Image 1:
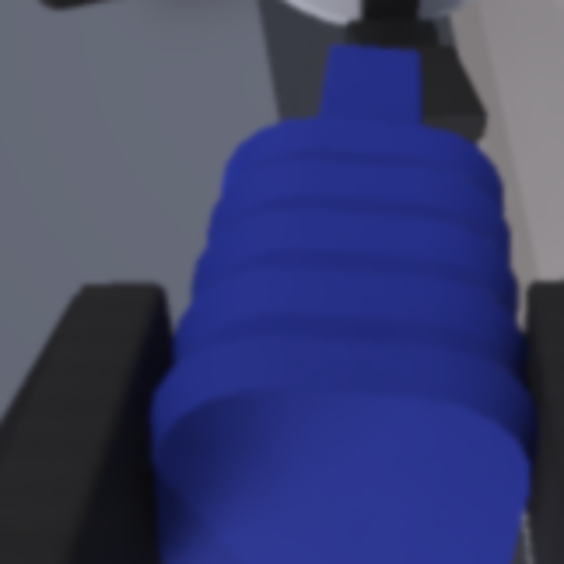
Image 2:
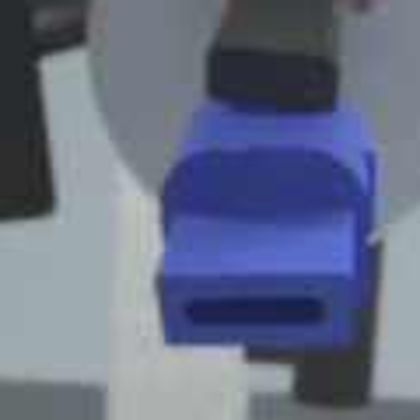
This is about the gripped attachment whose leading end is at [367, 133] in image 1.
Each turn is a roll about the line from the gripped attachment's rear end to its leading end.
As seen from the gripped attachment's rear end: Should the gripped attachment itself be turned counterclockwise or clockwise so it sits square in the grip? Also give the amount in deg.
counterclockwise, 6°
